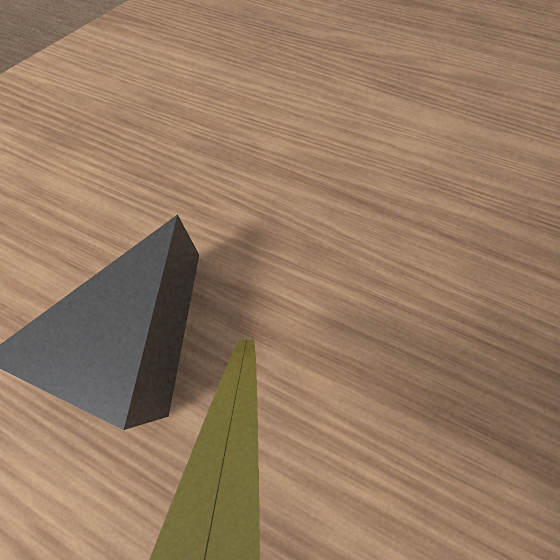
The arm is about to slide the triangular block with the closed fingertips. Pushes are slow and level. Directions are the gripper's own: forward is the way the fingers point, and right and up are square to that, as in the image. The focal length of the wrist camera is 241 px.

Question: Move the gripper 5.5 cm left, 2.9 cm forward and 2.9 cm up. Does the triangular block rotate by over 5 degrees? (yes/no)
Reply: yes

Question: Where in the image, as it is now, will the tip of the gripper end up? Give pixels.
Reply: [137, 259]

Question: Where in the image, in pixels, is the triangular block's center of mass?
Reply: [128, 330]

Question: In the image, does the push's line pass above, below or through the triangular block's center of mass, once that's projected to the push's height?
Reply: Above it
